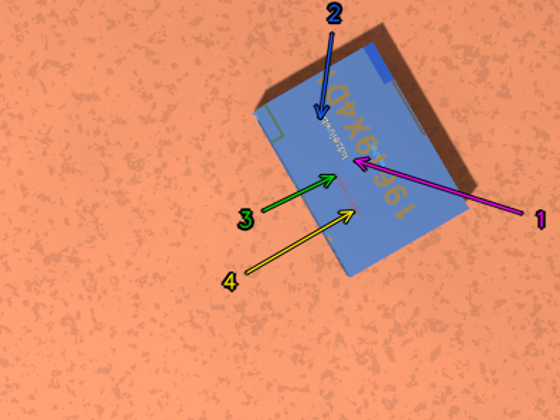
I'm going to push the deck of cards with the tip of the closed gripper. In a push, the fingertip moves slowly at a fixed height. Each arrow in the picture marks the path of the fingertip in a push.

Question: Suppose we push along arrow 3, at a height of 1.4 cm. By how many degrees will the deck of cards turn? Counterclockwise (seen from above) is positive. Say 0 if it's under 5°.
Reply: 0
